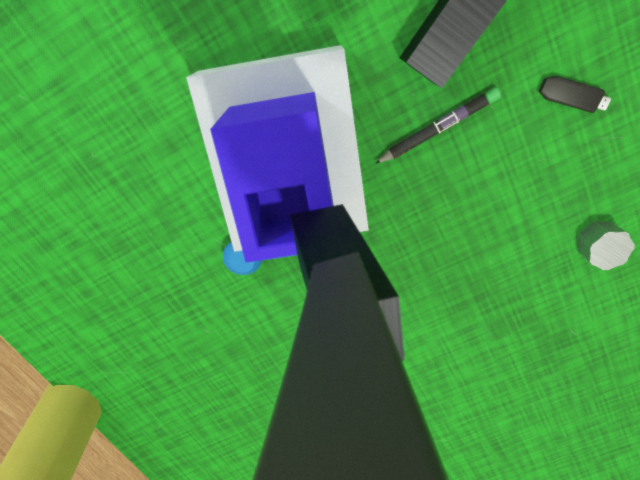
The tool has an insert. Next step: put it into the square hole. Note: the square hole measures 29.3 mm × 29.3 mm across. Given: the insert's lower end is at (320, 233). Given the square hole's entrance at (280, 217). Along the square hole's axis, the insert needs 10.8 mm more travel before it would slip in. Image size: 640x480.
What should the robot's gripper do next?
Swing the insert's back end 9 degrees left, pivoting on its tip. Move the insert 19.8 mm left and 2.5 mm closer to the camera. Then slide it straight in.
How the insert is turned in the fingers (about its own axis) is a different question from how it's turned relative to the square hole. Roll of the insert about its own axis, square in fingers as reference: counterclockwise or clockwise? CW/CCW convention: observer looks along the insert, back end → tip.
Clockwise
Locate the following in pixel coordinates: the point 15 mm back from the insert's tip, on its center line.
(325, 246)
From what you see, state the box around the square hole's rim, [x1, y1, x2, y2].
[245, 185, 314, 248]
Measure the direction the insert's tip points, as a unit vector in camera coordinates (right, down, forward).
[-0.16, -0.41, 0.90]
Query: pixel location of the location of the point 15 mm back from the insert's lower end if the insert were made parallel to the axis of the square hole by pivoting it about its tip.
(320, 247)
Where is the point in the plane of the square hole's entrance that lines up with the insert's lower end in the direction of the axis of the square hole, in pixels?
(320, 224)
